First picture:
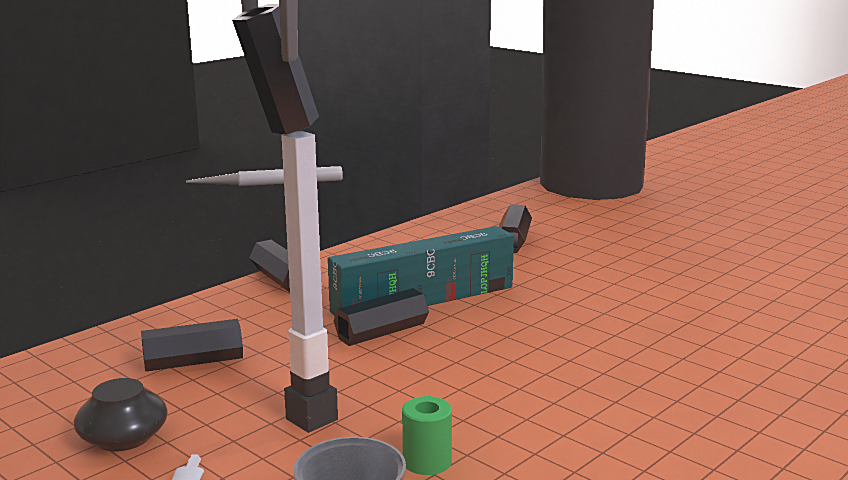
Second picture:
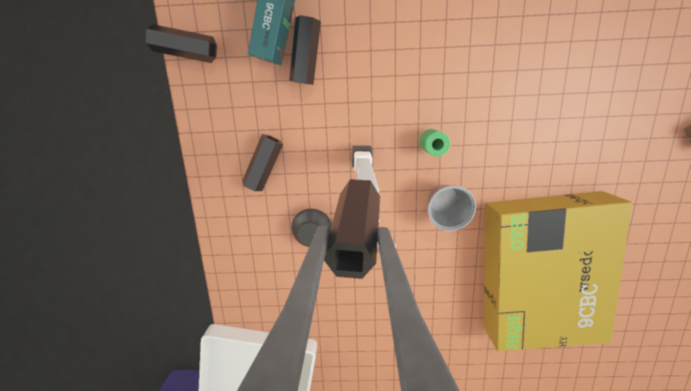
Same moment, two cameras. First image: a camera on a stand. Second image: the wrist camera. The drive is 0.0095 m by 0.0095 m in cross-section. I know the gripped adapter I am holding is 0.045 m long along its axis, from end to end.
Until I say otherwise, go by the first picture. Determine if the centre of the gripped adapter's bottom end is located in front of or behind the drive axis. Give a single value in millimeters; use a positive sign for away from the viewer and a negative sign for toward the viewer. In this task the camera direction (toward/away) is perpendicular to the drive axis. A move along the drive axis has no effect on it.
4.7
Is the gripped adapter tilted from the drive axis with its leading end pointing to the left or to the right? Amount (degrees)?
right, 15°
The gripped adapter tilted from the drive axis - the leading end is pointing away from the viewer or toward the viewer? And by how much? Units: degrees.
away, 4°
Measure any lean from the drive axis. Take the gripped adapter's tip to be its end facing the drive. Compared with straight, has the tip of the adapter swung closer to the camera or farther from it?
farther
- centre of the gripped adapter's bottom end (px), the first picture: (295, 125)
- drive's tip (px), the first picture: (298, 134)
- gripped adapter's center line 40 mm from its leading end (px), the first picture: (261, 25)
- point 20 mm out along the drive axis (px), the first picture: (295, 82)
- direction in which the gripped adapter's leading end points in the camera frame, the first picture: [0.26, 0.87, 0.42]
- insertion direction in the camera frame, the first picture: [0.00, 0.94, 0.34]
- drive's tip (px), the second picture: (368, 197)
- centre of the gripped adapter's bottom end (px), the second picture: (360, 194)
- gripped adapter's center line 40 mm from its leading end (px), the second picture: (350, 251)
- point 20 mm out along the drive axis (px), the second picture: (370, 211)
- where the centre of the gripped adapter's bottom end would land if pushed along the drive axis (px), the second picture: (359, 193)
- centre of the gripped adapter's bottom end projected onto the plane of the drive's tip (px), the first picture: (295, 131)
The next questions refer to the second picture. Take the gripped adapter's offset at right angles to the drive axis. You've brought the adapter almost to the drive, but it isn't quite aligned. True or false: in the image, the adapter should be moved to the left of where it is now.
False
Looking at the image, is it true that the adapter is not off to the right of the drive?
Yes
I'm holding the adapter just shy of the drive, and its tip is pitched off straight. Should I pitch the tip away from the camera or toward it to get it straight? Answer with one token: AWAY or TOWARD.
AWAY
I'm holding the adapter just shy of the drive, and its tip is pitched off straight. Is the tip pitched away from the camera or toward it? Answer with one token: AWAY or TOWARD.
TOWARD
